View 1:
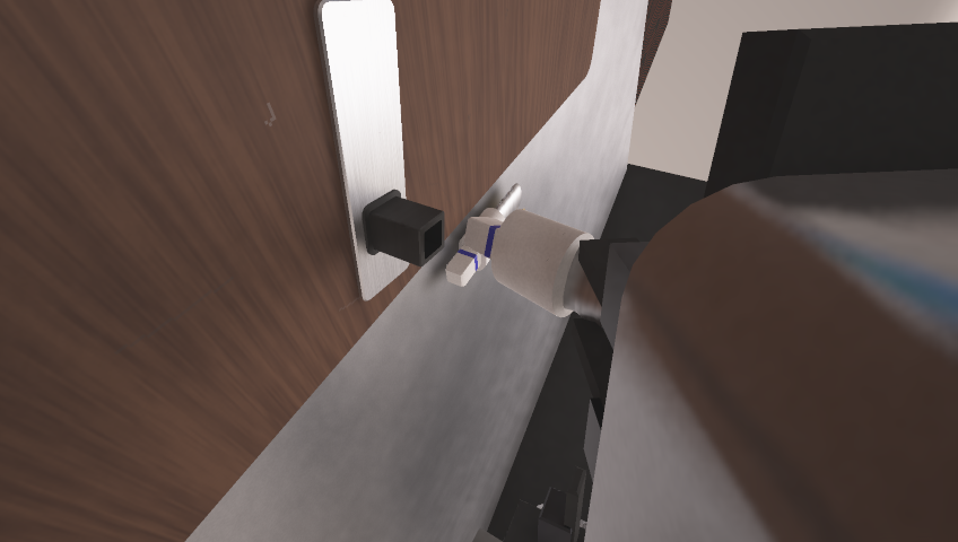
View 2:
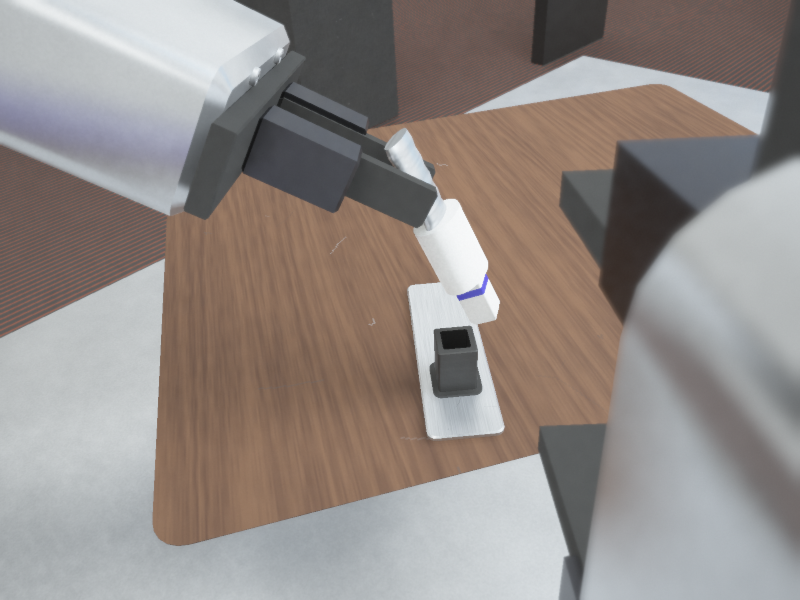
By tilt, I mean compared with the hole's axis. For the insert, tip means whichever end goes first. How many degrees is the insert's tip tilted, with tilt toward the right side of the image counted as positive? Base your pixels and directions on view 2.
24.7°

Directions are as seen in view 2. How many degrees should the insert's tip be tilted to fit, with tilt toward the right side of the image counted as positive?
-24.7°

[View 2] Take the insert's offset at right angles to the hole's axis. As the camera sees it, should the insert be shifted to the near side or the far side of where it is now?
the near side

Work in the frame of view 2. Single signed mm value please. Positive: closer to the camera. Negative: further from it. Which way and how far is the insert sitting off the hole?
-2.6

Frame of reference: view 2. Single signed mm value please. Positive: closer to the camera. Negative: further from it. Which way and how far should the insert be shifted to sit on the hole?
2.6

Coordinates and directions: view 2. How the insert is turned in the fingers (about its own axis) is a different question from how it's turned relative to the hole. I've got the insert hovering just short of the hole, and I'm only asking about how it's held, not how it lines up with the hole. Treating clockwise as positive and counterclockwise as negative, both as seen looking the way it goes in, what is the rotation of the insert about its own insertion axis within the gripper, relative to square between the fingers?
15.8°

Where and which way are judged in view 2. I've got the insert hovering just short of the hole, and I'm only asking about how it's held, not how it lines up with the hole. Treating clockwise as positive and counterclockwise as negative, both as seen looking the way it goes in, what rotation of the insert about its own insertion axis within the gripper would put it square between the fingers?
-15.8°

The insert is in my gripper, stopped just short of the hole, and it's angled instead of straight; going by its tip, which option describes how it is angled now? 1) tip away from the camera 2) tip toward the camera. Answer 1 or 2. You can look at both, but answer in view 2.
2

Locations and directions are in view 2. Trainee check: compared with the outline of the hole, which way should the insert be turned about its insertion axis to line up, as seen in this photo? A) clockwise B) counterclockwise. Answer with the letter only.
B

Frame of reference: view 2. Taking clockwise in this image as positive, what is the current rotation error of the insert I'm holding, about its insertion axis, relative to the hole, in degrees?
+18.7°

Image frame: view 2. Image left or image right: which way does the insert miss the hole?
Image right
